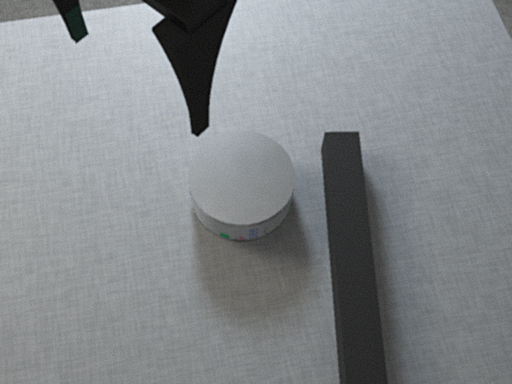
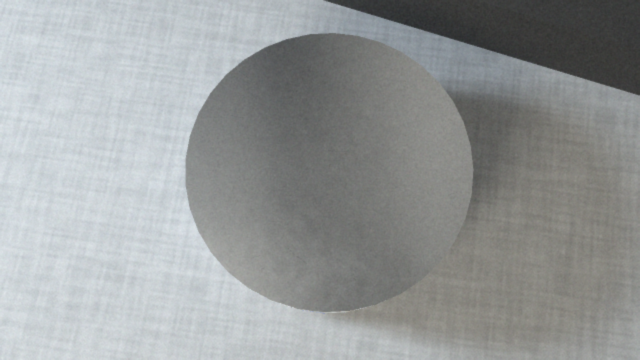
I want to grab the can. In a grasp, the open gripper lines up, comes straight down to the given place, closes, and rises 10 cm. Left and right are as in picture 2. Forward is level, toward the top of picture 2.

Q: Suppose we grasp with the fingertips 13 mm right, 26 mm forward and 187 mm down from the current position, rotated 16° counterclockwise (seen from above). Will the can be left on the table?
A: Yes.
